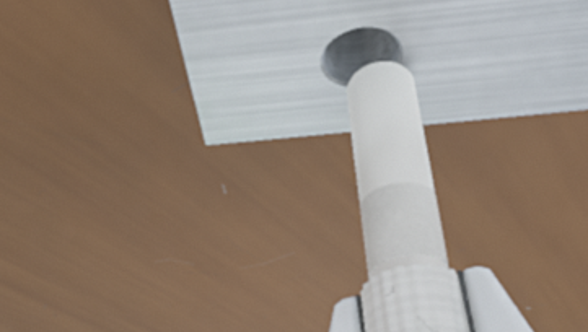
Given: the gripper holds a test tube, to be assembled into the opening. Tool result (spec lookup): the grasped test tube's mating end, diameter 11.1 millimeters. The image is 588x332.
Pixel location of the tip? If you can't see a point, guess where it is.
(379, 83)
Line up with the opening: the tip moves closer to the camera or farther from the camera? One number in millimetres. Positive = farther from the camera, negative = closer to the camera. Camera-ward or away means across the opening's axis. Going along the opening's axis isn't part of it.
-5.1
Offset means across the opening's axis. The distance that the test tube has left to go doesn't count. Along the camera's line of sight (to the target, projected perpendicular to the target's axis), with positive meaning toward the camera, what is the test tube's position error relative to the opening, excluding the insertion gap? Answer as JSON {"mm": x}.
{"mm": -5.1}
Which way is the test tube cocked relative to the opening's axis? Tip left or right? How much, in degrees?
0 deg
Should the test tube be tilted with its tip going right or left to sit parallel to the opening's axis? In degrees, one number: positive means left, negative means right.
0
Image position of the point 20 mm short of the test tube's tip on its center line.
(394, 181)
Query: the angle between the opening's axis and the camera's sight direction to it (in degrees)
46
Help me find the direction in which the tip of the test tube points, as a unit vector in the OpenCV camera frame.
[-0.02, -0.88, 0.48]
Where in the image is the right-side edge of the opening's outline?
(399, 50)
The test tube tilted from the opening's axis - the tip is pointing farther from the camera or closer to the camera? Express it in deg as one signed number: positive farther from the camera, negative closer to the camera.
0
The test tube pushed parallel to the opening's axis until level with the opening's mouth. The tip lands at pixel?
(378, 77)
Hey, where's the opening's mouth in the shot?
(361, 58)
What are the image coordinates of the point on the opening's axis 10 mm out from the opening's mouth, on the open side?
(367, 105)
